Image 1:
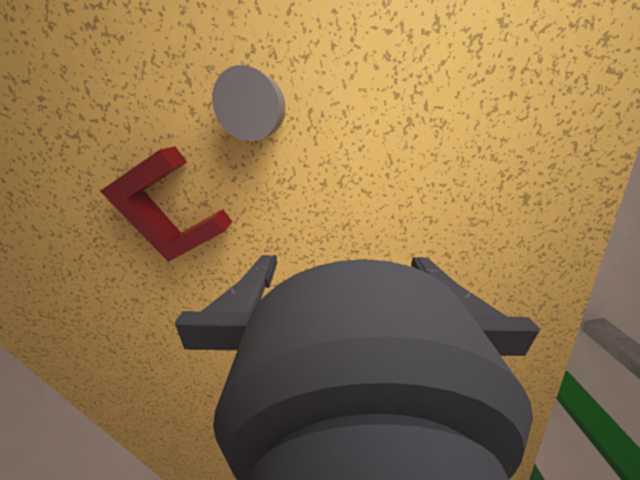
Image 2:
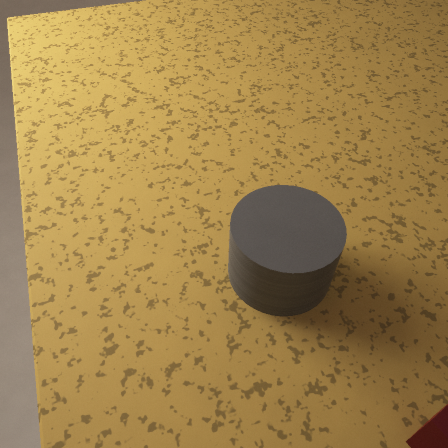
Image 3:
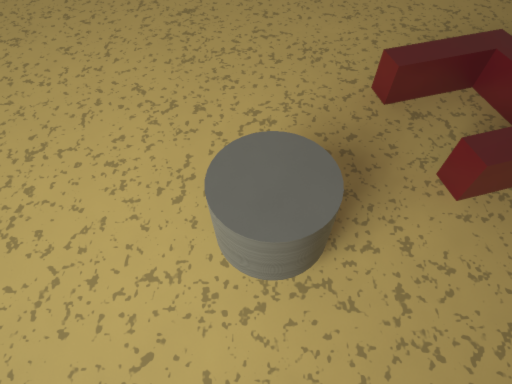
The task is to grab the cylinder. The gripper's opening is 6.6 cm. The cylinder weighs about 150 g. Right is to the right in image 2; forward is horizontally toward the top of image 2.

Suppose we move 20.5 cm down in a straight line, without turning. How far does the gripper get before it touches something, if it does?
All the way
